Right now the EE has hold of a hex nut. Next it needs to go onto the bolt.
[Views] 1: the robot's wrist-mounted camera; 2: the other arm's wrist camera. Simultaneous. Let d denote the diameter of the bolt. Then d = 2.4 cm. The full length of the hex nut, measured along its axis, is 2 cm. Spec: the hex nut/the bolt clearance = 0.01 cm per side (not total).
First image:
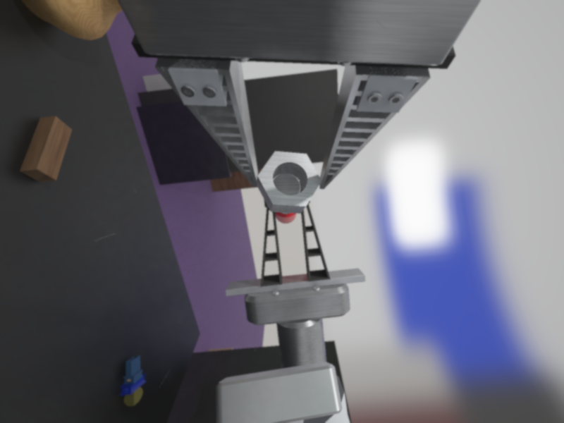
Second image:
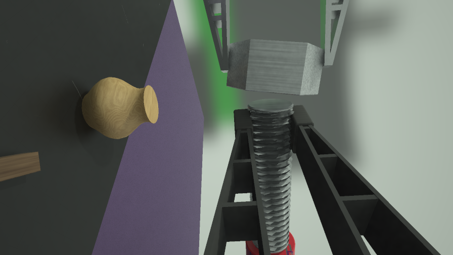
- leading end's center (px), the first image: [286, 188]
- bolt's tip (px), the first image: [286, 187]
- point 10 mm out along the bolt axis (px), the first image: [286, 184]
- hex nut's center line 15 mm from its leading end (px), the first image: [289, 181]
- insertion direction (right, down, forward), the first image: [-0.01, 0.11, 0.99]
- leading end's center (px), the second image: [270, 90]
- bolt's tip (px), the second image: [270, 103]
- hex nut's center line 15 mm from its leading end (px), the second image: [274, 58]
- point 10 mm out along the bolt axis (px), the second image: [270, 83]
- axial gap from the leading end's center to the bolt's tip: 7.2 mm
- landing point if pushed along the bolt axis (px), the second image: [270, 104]
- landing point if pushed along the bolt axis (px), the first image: [286, 190]

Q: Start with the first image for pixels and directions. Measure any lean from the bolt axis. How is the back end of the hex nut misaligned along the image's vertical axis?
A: Tilted up

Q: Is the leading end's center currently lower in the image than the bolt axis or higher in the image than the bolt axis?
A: lower

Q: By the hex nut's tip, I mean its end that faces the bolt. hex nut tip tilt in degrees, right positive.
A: -7

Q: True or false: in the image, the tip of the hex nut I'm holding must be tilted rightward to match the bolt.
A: True
